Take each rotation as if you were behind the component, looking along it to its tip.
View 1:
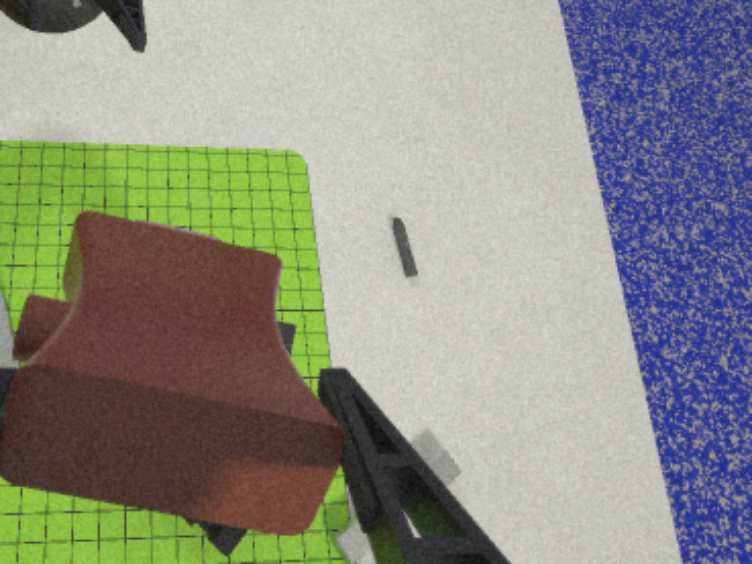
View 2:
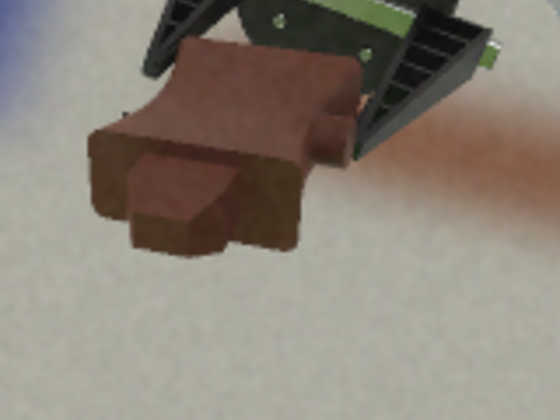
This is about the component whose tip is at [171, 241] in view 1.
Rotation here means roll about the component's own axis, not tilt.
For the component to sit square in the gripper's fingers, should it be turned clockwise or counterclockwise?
Counterclockwise
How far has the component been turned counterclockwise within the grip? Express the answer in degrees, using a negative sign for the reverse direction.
-15
